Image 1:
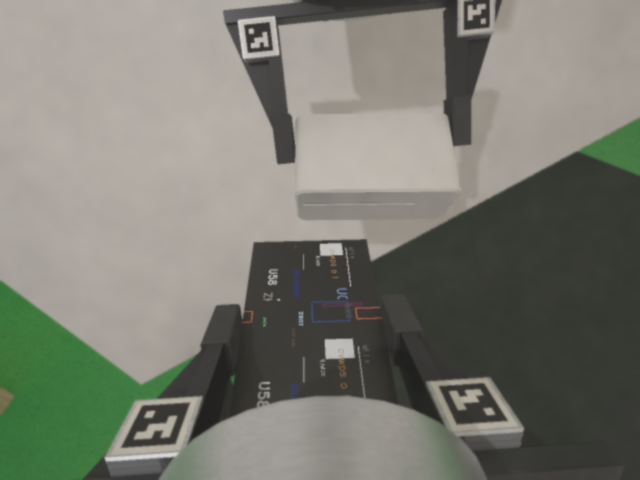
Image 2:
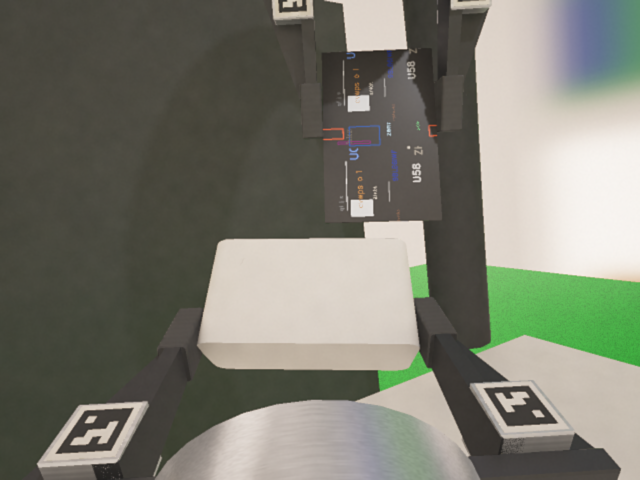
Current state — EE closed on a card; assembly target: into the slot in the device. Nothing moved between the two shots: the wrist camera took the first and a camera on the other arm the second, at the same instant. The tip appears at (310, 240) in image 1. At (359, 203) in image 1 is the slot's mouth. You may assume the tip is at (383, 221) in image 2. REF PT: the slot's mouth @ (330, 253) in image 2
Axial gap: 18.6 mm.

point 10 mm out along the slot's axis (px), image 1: (360, 222)
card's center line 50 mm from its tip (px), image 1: (312, 330)
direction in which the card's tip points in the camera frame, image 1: [-0.04, -0.67, 0.74]
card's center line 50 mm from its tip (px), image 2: (378, 119)
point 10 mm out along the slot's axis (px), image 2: (330, 235)
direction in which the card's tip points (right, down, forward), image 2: [0.02, 0.99, -0.13]
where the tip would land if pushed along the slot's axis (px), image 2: (386, 255)
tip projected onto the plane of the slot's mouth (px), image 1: (310, 206)
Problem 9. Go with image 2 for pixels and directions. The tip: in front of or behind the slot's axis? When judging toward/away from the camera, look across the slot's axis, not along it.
behind
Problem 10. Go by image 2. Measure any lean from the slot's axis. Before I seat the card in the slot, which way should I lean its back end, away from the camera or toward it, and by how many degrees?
Away from the camera, by 27 degrees.
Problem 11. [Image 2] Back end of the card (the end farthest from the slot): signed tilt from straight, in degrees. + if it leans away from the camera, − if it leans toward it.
-27°
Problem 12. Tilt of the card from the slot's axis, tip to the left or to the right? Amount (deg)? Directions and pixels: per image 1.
left, 3°
